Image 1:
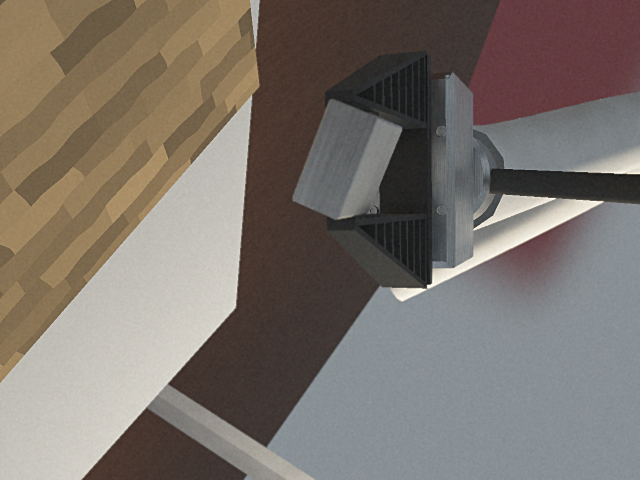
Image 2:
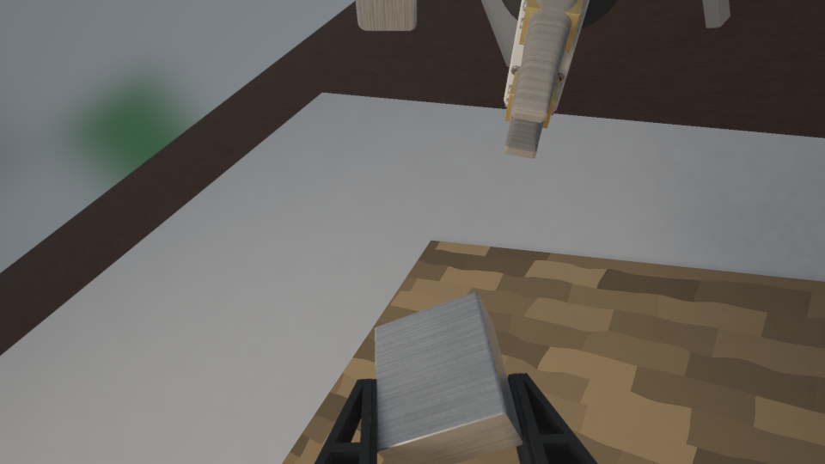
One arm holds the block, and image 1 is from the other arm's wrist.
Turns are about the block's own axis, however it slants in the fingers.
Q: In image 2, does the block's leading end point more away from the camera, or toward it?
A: Away
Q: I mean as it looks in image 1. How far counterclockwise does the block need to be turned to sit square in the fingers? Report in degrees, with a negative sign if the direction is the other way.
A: +24
